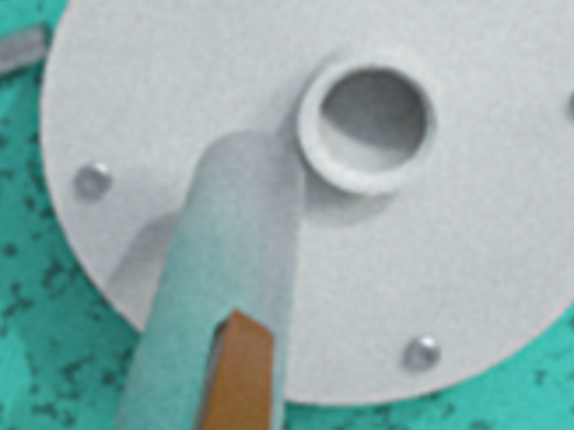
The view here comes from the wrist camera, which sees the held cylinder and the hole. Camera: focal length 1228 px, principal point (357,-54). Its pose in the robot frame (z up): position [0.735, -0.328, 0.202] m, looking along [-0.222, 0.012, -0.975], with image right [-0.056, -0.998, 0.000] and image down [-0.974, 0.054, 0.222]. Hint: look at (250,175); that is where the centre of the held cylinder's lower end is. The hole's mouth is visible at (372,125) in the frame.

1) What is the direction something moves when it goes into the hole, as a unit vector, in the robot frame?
[0.00, 0.00, -1.00]
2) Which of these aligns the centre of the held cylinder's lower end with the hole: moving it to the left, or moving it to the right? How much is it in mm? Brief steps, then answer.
Tip at (250,175), hole at (372,125)
Gap along the axis ≈ 7.8 mm
Pushed straight in, it lands at (254,154)
Its miss has a component of 114.5 px to the left
Scale that way ≈ 6.79 px/mm
Offset = 114.5 / 6.79 = 16.9 mm
Answer: 16.9 mm right
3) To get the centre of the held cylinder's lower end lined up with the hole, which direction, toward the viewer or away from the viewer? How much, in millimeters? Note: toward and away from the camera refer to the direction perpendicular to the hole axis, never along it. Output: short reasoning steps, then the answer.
Tip at (250,175), hole at (372,125)
Gap along the axis ≈ 7.8 mm
Pushed straight in, it lands at (254,154)
Its miss has a component of 39.3 px away from the viewer
Scale that way ≈ 6.37 px/mm
Offset = 39.3 / 6.37 = 6.2 mm
Answer: 6.2 mm toward
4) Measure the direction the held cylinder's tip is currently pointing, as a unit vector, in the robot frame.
[-0.01, 0.01, -1.00]
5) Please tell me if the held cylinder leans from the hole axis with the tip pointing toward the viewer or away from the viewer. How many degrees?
0°
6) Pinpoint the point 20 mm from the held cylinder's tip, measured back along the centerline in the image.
(237,238)
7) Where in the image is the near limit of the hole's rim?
(378,72)
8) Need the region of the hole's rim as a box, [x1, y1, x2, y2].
[316, 72, 428, 177]
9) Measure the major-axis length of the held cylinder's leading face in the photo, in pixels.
82
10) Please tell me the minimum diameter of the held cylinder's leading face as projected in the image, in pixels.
76
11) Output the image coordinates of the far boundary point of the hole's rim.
(366,177)
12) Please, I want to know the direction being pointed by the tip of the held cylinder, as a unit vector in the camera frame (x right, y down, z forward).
[-0.01, -0.22, 0.98]
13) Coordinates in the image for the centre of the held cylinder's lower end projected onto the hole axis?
(373,145)
